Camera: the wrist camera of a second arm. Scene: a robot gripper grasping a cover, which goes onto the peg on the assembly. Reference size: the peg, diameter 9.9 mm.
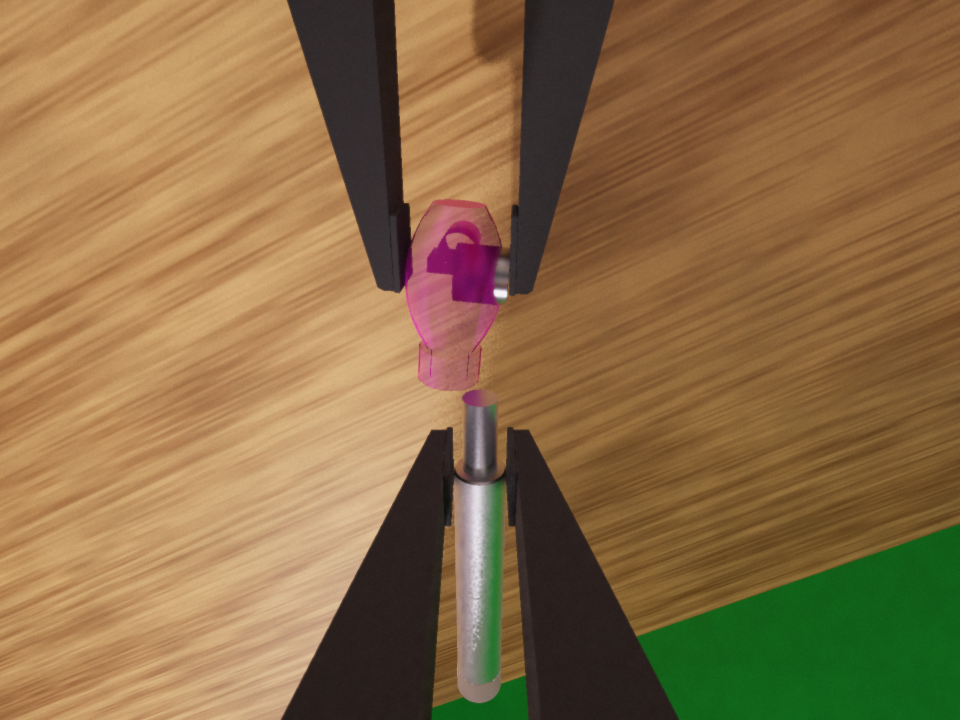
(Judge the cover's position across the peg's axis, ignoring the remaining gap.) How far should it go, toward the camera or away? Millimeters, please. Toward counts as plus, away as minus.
+10.9 mm
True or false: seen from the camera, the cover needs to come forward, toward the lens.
True
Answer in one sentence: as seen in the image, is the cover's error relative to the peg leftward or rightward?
Its error is leftward.
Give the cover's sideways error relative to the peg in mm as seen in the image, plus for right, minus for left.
-8.8 mm
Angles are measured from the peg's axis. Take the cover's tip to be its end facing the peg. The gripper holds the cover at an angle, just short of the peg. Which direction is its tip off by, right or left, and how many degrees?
Left, 4.5 degrees
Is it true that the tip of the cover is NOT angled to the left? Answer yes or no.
no
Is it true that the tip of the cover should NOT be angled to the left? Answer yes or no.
yes
